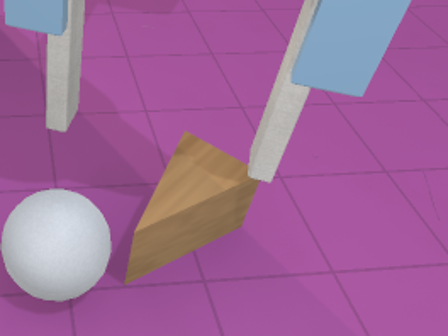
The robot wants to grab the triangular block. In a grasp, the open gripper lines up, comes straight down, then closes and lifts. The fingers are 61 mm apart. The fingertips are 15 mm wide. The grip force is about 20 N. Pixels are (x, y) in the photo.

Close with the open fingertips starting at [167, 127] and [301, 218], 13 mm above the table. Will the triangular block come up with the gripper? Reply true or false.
false
